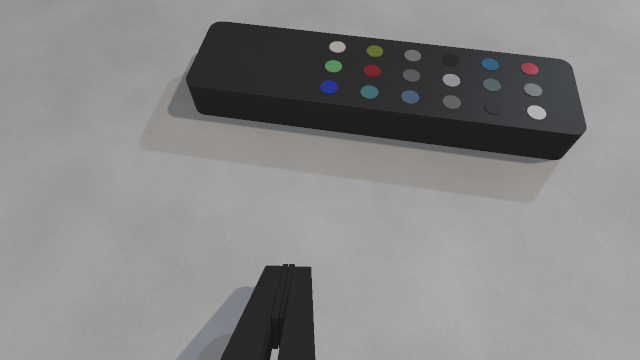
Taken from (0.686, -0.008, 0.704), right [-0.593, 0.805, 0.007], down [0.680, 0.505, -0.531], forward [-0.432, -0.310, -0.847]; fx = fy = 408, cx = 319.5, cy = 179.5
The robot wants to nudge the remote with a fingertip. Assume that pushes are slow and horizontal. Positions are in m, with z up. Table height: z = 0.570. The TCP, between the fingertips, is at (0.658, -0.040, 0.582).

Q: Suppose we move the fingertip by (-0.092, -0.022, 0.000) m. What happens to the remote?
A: It slides along with almost no turn.
